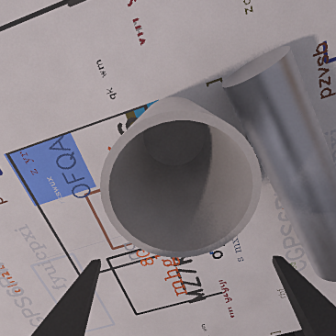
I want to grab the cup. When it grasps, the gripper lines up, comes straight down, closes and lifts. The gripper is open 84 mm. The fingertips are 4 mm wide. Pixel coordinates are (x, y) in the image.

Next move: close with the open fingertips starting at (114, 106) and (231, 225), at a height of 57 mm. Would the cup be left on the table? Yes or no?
No
